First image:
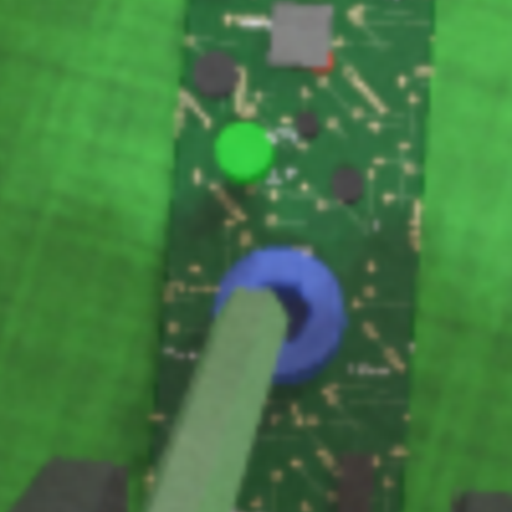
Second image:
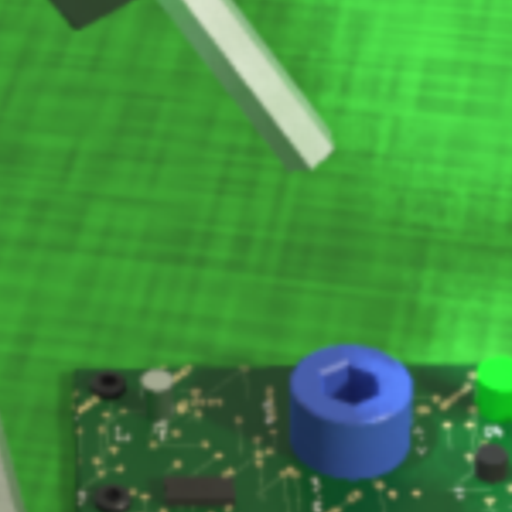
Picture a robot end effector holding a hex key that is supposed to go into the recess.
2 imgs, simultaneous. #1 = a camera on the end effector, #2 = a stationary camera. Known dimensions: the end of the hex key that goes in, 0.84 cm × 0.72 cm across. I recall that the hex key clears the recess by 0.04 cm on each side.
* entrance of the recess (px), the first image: [278, 311]
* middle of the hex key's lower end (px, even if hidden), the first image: [253, 315]
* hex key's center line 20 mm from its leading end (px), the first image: [226, 392]
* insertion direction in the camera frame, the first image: [0.04, 0.14, 0.99]
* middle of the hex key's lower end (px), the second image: [311, 154]
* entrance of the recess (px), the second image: [351, 382]
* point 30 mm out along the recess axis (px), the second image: [356, 222]
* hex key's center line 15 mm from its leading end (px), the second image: [255, 80]
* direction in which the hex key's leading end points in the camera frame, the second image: [0.58, 0.72, 0.37]
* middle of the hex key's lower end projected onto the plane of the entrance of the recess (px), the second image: [306, 382]
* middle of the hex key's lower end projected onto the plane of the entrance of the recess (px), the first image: [273, 359]
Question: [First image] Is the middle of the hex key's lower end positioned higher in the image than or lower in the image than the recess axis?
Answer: lower
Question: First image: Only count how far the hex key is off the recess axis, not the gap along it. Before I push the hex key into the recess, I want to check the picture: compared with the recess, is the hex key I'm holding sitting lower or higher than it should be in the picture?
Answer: lower
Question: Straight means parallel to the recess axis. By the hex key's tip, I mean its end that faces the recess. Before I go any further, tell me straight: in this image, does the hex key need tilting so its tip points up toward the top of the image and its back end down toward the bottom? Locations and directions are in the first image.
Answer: No
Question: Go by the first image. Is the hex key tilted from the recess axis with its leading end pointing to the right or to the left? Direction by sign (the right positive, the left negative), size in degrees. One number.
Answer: 5
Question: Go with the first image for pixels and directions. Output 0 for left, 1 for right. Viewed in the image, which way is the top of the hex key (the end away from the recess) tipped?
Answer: 0
